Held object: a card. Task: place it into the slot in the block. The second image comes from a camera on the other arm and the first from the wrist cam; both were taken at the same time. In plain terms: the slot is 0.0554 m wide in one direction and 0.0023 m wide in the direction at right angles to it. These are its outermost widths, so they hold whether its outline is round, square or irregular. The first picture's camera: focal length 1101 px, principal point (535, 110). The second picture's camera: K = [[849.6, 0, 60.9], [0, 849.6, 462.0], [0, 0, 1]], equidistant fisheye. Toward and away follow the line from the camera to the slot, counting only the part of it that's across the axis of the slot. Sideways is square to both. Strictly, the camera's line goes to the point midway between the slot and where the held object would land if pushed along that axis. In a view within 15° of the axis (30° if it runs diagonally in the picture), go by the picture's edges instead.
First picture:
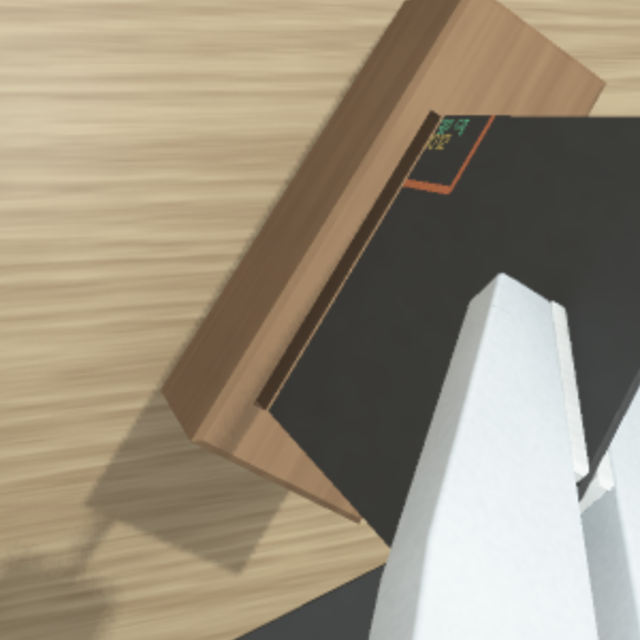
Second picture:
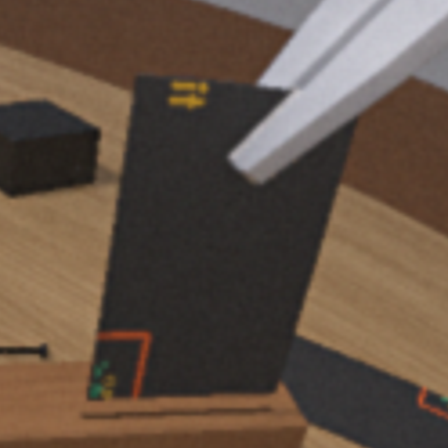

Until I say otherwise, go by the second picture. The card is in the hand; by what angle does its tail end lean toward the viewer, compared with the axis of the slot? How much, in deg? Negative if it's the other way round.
0
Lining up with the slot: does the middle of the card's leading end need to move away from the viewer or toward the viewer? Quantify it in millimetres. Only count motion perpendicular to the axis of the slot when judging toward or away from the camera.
0 mm
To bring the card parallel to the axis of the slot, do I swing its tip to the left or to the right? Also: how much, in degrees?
0 deg
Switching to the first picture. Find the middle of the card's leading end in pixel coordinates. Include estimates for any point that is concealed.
(361, 259)
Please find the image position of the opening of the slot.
(351, 255)
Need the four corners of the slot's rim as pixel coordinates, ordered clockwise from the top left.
(430, 109), (441, 117), (265, 410), (253, 404)
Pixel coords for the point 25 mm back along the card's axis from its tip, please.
(413, 280)
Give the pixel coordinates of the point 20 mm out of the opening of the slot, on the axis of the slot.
(390, 271)
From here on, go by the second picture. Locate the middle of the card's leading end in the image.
(184, 396)
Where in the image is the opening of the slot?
(180, 412)
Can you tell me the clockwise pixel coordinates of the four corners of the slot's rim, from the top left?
(80, 414), (270, 406), (273, 412), (82, 419)
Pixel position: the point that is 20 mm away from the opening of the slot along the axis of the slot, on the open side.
(195, 352)
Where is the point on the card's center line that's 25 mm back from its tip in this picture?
(203, 318)
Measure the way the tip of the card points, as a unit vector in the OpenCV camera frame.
[-0.10, 0.73, 0.67]
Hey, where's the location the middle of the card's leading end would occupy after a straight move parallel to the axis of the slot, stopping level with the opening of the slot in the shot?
(180, 412)
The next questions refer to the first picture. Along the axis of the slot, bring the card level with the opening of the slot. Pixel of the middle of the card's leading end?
(351, 254)
